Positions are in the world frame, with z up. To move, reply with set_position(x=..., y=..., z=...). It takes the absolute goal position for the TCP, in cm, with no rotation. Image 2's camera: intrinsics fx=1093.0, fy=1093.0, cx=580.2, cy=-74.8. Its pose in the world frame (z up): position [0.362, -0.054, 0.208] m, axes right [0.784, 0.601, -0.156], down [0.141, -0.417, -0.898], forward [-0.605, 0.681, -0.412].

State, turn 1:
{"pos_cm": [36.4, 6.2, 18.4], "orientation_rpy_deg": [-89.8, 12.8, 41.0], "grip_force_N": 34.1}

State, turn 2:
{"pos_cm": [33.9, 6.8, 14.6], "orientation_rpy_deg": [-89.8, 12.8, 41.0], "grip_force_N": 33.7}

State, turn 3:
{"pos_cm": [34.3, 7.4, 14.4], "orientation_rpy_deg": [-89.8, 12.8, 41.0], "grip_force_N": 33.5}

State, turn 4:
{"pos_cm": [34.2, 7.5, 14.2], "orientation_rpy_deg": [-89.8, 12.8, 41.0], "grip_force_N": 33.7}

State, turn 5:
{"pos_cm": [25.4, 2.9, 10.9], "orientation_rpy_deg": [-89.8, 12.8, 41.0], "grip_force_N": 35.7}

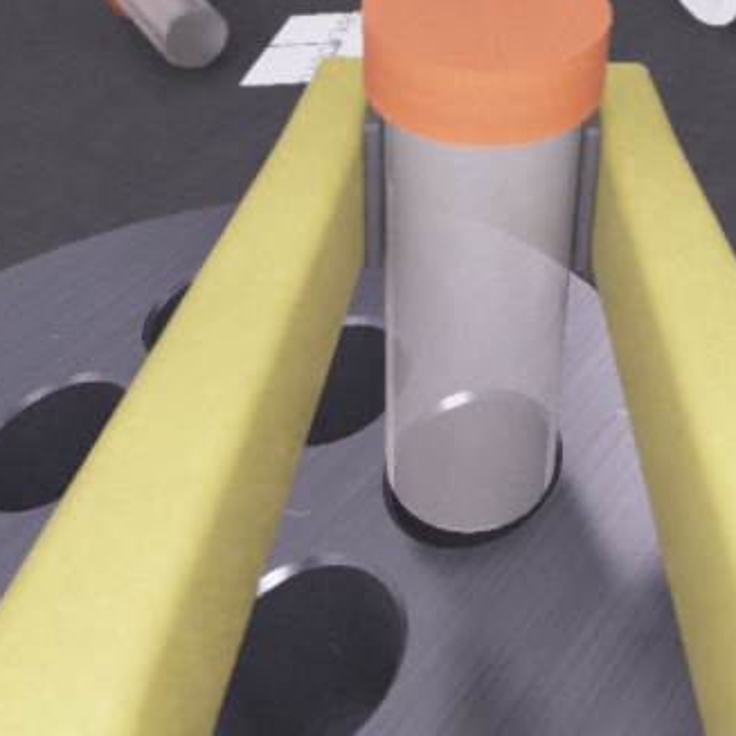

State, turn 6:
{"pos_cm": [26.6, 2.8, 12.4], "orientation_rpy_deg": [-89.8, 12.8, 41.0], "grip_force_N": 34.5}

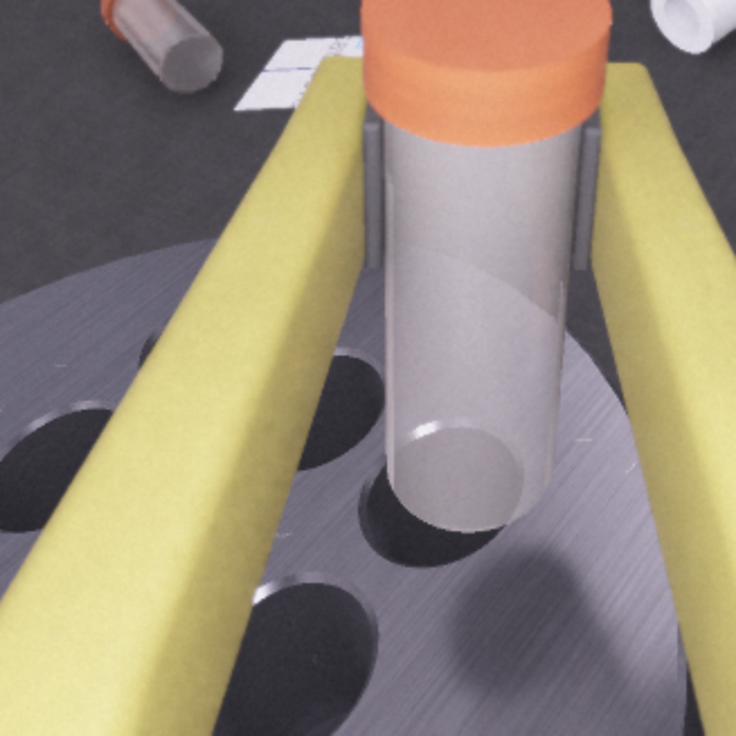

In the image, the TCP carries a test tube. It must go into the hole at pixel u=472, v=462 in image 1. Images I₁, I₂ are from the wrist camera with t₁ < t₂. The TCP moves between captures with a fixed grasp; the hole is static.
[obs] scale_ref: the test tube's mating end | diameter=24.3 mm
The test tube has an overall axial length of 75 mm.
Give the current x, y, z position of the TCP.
[26.6, 2.8, 12.4]
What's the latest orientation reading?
[-89.8, 12.8, 41.0]
